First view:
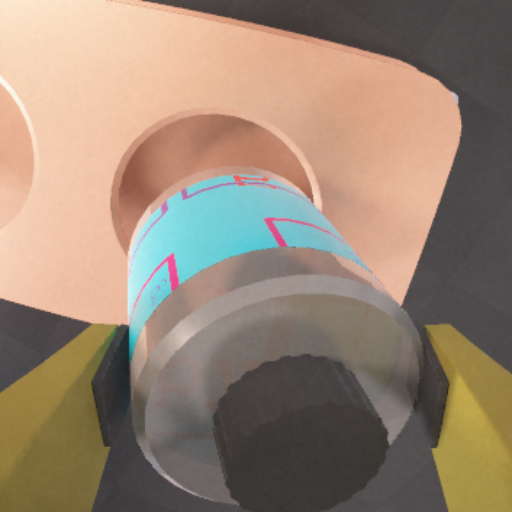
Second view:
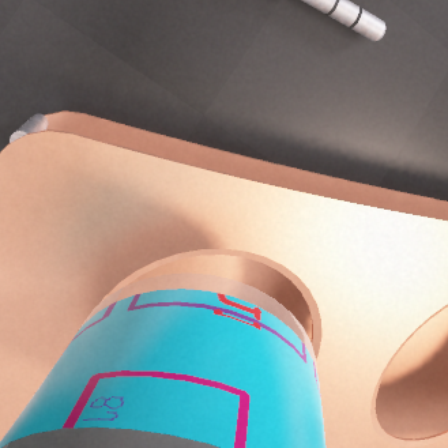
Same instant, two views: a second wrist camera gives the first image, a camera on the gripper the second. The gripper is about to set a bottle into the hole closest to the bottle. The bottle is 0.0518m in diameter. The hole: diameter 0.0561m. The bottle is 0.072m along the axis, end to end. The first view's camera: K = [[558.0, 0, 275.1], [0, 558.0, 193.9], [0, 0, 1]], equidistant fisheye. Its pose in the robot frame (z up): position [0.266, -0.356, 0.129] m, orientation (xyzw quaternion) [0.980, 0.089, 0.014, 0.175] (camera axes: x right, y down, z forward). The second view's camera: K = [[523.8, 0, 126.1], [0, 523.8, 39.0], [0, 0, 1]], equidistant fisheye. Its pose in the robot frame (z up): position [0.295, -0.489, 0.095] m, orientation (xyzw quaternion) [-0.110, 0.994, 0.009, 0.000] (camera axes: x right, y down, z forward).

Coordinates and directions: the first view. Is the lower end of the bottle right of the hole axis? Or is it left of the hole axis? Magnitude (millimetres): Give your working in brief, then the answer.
Leading end at (228, 260), hole at (214, 213)
Gap along the axis ≈ 15.8 mm
Pushed straight in, it lands at (233, 235)
Its miss has a component of 23.5 px right
Scale that way ≈ 3.56 px/mm
Offset = 23.5 / 3.56 = 6.6 mm
Answer: 6.6 mm right
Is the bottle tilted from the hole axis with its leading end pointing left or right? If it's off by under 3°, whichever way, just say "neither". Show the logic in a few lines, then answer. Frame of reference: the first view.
Leading end at (228, 260)
50 mm back along its center line: (275, 381)
If it were straight, that would be at (207, 386)
The difference has a component of 65.5 px right
At about 5.56 px/mm, that's 65.5 / 5.56 = 11.8 mm
Its back end leans asin(11.8 / 50) = 14° that way, so its leading end points left
Answer: left
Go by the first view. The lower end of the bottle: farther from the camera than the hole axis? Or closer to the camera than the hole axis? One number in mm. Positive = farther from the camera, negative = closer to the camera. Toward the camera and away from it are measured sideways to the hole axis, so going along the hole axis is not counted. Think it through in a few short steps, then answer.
The first view: leading end at (228, 260), hole at (214, 213)
The second view: leading end at (193, 372), hole at (205, 355)
Let g be the gap along the axis, d the offset away from the first view's camera, and s the offset to the right in the first view
s ≈ 6.6 mm
In the first view it looks 10.6 mm out along the axis: 0.39 g + 0.92 d - 0.05 s = 10.6
In the second view it looks 3.2 mm out along the axis: 0.6 g - 0.7 d - 0.39 s = 3.2
Solving: g = 15.7 mm, d = 5.2 mm
Answer: +5.2
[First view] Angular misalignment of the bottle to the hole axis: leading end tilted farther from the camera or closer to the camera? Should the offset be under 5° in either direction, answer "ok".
ok
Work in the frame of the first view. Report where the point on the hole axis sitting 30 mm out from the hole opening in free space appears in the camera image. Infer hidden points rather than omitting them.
(200, 262)
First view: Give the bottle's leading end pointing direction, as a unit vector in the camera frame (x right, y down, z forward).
[-0.24, -0.33, 0.91]
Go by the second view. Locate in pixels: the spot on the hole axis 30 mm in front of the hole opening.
(223, 435)
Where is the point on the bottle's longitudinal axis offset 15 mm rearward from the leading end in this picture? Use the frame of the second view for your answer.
(182, 416)
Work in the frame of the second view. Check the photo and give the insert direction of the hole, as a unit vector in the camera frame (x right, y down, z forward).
[0.00, -0.02, 1.00]
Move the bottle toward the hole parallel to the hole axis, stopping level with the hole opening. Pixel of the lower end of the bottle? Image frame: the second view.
(186, 334)
